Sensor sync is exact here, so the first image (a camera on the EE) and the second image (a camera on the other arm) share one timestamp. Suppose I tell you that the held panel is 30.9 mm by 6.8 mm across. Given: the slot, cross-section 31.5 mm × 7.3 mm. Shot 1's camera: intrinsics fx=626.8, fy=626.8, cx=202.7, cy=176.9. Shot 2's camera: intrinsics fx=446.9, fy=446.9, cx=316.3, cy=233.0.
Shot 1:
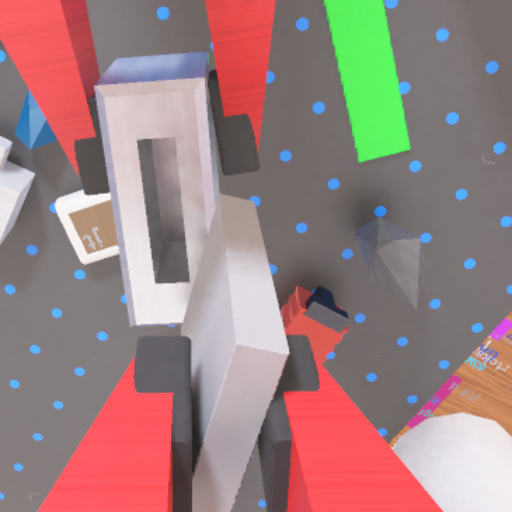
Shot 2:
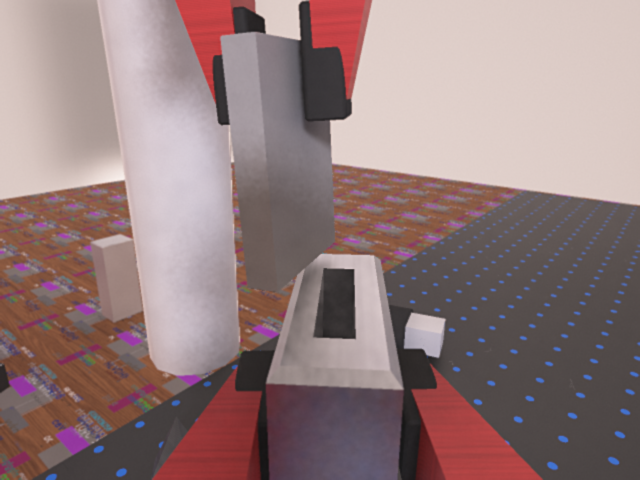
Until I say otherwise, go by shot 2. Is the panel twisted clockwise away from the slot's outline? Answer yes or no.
Yes

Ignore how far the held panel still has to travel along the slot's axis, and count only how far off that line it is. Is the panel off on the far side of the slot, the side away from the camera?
Yes

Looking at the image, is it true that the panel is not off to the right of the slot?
Yes

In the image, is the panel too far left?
Yes

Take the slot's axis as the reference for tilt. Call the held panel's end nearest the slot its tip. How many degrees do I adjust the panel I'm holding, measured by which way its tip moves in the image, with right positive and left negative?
-3°

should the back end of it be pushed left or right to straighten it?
right

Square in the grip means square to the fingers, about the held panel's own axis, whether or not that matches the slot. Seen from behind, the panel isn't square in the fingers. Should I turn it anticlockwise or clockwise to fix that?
anticlockwise
